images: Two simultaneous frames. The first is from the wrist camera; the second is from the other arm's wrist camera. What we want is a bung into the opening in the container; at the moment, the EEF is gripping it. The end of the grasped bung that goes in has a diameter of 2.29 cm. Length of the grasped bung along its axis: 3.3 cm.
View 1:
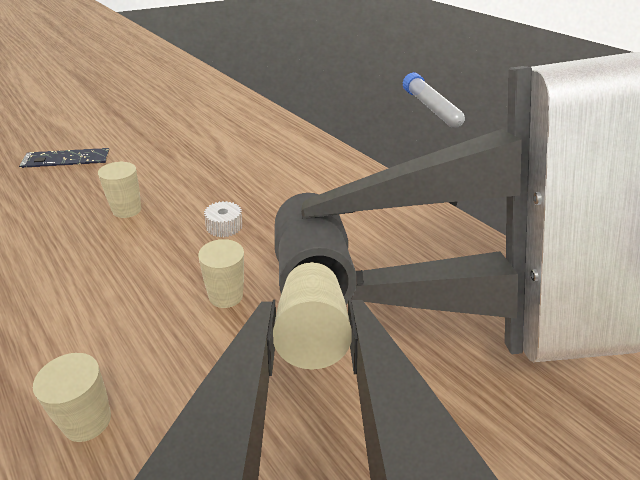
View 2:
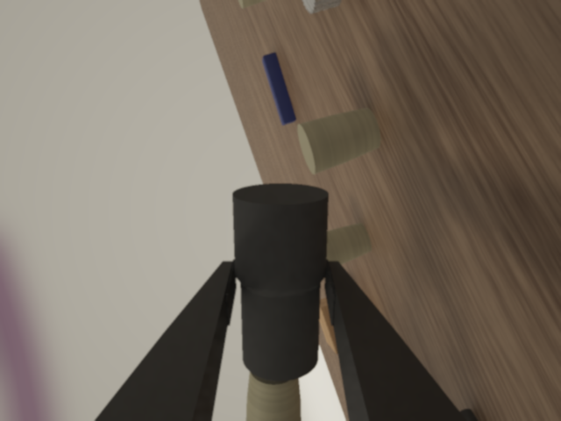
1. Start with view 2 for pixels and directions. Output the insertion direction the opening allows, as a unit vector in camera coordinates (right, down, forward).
[0.00, -0.96, -0.26]
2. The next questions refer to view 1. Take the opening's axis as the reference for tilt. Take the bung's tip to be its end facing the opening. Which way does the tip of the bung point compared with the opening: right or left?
Right
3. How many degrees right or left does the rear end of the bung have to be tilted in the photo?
4° right.
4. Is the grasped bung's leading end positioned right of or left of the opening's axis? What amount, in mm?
3 mm left
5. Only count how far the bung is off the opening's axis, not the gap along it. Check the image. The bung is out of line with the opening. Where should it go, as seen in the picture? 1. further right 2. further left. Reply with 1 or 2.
1
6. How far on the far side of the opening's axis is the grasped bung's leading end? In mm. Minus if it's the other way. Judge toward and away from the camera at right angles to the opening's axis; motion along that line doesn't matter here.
-3
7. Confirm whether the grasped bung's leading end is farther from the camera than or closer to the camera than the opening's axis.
closer
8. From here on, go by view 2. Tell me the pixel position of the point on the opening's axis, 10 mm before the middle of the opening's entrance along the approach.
[280, 378]
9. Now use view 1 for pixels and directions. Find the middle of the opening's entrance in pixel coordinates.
[318, 283]
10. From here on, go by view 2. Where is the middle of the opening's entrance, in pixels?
[280, 356]
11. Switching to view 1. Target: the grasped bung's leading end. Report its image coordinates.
[311, 286]
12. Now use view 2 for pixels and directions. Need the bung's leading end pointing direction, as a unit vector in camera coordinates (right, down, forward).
[0.01, -0.95, -0.32]
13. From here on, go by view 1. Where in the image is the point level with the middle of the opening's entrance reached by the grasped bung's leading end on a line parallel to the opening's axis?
[310, 278]
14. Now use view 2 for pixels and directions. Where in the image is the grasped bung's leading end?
[273, 367]
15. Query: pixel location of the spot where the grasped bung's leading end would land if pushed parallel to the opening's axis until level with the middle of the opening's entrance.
[273, 352]
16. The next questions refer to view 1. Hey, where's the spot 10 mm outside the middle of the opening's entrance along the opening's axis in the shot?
[320, 295]
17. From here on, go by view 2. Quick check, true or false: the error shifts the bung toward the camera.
False
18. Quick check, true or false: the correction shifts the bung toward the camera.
True
